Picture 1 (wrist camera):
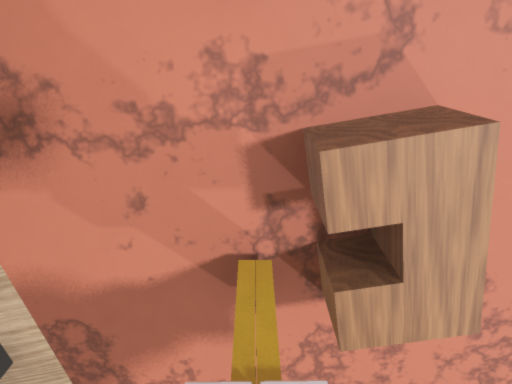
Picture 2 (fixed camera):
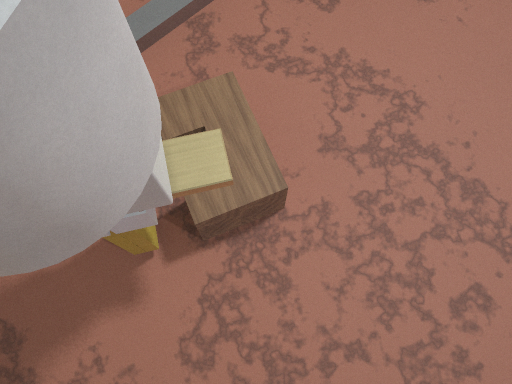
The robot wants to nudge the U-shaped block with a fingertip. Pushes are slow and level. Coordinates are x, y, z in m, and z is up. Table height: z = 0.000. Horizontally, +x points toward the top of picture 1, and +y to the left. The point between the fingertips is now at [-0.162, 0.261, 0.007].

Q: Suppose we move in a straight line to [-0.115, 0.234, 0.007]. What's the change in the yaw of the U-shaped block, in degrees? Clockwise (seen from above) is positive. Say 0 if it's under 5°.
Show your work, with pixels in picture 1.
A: The push goes from [255, 282] to [331, 170].
In picture 1, it goes mostly up.
The center of mass is at [395, 227]. Projected to the push's height, it's at [385, 215].
The push's line passes left of the center of mass.
Pushing up, left of the center of mass, turns it clockwise.
Answer: 20

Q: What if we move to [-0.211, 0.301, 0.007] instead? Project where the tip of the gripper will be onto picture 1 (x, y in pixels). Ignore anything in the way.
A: [166, 373]

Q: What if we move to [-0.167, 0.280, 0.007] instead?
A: [208, 293]

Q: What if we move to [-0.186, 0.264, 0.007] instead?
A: [247, 329]

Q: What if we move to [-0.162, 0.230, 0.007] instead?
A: [331, 281]

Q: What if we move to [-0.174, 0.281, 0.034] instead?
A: [197, 363]

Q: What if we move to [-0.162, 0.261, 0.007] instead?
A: [255, 283]

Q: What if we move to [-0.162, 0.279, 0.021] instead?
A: [204, 307]

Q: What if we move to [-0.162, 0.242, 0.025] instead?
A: [310, 314]
